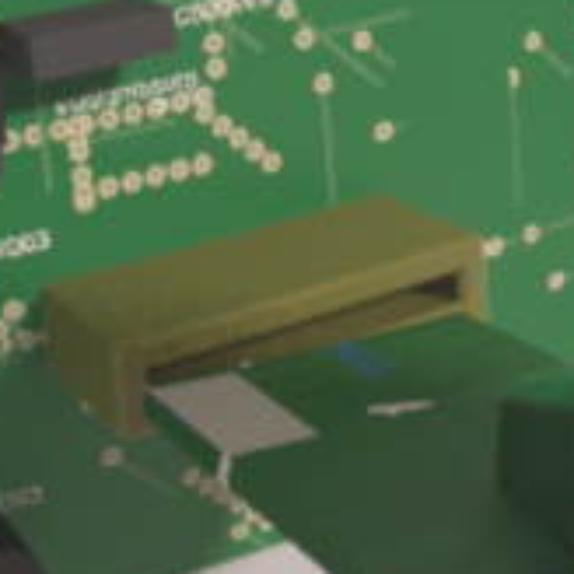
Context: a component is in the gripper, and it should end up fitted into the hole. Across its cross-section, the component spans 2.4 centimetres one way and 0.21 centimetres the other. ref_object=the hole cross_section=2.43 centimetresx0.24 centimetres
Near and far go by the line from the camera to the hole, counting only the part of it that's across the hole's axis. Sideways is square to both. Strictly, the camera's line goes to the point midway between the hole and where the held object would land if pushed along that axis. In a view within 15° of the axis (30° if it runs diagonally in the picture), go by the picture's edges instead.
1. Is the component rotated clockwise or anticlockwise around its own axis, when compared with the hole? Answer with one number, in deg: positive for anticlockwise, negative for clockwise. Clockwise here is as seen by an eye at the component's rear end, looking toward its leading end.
-5
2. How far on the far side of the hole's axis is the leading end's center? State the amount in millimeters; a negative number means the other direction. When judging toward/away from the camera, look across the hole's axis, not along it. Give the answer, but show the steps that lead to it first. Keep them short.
Leading end at (309, 362), hole at (314, 338)
Gap along the axis ≈ 2.9 mm
Pushed straight in, it lands at (288, 348)
Its miss has a component of 16.3 px nearer to the camera
Scale that way ≈ 11.73 px/mm
Offset = 16.3 / 11.73 = 1.4 mm
Final answer: -1.4
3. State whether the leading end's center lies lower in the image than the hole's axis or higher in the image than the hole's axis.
lower
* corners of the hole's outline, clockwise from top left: (149, 370), (461, 273), (462, 304), (152, 403)
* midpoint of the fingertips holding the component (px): (529, 497)
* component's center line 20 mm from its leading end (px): (484, 473)
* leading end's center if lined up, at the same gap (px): (336, 351)
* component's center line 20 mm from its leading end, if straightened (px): (484, 472)
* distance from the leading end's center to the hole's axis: 2.1 mm
